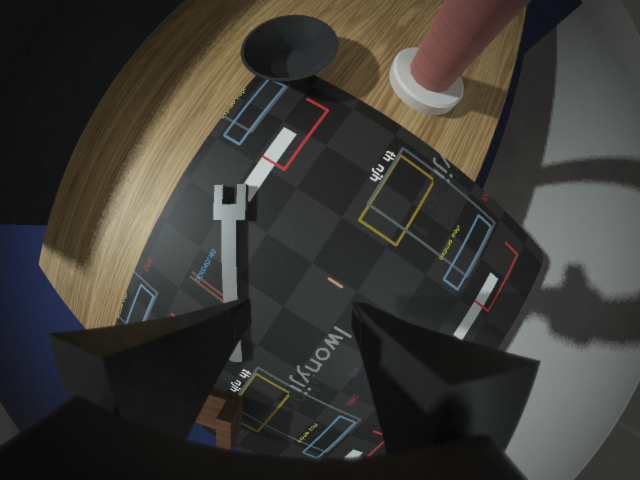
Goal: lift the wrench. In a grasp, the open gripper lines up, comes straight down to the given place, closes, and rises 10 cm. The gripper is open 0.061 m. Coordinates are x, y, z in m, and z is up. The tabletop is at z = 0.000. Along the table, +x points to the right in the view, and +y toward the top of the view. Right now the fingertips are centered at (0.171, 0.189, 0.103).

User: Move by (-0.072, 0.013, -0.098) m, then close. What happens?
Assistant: It's held firmly, and lifts cleanly.

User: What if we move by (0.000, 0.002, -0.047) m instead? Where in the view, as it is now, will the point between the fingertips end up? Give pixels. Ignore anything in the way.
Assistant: (304, 293)

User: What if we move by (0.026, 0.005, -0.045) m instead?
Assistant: (338, 290)

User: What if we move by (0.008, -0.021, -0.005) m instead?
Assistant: (313, 343)

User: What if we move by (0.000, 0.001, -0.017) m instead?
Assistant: (302, 305)

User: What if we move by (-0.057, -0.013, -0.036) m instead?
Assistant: (231, 312)

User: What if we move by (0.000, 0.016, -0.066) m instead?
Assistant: (305, 272)

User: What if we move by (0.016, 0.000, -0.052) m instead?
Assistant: (325, 294)

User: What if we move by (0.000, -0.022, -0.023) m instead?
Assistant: (303, 334)
